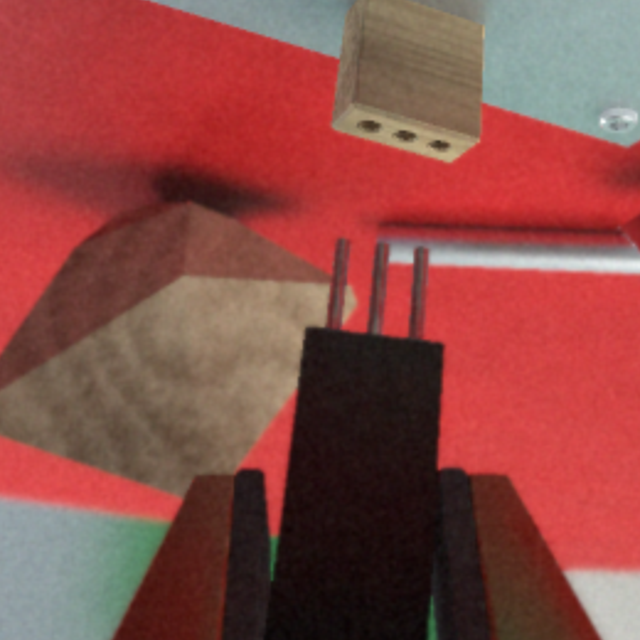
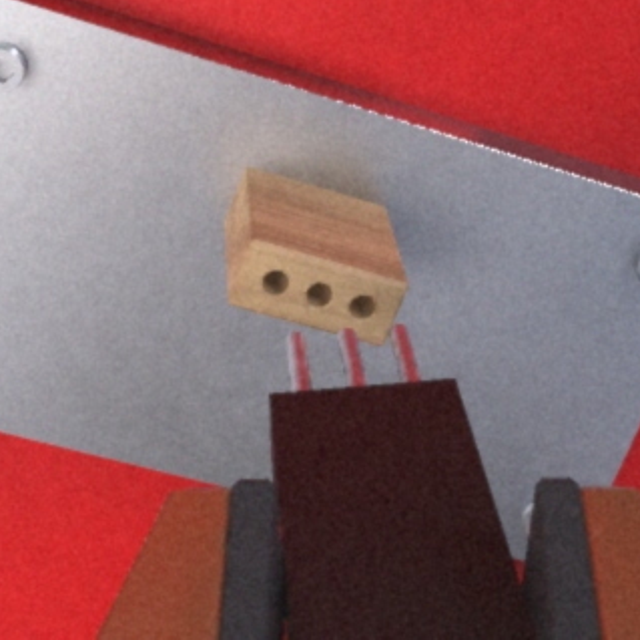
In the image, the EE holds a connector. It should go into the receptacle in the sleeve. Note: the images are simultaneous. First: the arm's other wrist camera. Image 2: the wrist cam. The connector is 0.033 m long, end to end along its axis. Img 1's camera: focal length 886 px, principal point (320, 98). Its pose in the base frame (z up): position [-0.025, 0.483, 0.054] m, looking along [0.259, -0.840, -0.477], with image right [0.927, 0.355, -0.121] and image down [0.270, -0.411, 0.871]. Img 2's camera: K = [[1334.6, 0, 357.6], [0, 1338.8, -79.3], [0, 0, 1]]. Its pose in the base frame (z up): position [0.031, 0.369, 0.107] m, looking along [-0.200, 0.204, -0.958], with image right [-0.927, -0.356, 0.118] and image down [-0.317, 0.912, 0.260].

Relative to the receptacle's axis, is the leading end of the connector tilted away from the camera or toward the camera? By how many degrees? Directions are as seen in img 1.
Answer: 0.7° away
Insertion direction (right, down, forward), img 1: [0.12, -0.87, 0.48]
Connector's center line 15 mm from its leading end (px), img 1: (366, 421)
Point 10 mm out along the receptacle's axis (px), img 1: (396, 240)
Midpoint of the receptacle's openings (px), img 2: (319, 296)
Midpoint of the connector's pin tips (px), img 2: (347, 336)
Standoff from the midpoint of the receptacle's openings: 0.96 cm
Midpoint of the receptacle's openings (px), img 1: (404, 136)
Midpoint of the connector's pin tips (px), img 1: (382, 245)

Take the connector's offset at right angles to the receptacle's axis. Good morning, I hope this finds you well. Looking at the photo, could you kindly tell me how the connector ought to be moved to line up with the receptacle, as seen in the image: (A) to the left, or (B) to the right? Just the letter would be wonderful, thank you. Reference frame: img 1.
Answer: B

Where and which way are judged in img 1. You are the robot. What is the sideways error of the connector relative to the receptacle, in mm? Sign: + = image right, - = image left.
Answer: -1.1 mm
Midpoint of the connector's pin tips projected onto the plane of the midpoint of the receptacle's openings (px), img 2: (333, 264)

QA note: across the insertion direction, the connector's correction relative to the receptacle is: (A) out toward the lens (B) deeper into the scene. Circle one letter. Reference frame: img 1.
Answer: A

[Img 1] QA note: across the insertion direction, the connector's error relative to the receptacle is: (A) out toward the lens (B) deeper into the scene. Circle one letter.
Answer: B
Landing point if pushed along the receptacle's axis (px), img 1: (391, 147)

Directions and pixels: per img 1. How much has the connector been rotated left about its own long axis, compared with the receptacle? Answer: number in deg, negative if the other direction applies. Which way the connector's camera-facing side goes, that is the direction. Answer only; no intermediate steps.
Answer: 21.7

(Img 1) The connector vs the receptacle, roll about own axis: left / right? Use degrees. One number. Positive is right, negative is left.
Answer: -21.7
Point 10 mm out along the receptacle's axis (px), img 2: (332, 374)
